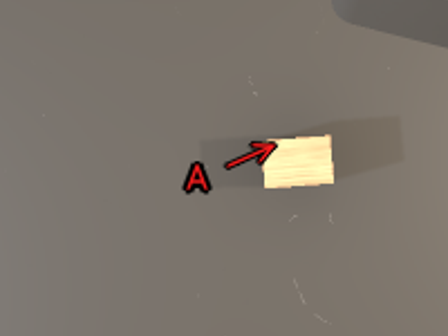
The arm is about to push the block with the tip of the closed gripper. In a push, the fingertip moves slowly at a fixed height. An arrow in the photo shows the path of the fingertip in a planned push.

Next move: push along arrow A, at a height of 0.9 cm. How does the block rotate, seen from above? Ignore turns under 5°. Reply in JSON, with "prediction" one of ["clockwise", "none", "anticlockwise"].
{"prediction": "clockwise"}
